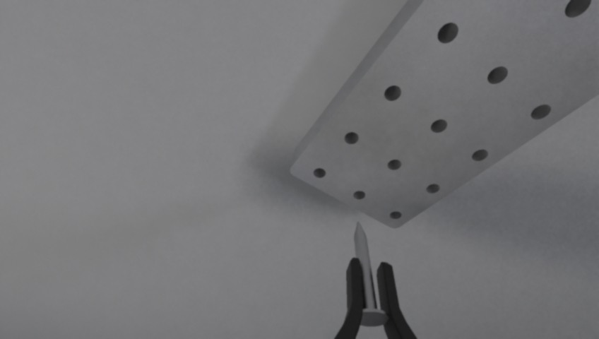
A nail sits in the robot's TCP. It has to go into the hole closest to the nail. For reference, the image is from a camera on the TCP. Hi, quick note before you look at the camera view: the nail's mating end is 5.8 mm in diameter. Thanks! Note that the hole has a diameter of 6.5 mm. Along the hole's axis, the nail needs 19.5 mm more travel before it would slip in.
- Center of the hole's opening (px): (359,195)
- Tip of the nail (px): (358,222)
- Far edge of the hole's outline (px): (359,199)
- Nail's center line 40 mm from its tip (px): (369,308)
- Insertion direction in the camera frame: [0.11, -0.63, 0.77]
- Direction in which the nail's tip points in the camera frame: [0.07, -0.63, 0.77]
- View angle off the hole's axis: 45°
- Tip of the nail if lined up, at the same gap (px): (361,223)
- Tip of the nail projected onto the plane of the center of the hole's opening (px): (356,193)
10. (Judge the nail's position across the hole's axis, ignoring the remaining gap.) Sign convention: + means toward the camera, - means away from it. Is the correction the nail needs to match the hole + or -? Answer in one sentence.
The correction is -.
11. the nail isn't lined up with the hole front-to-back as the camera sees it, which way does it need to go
back, away from the camera
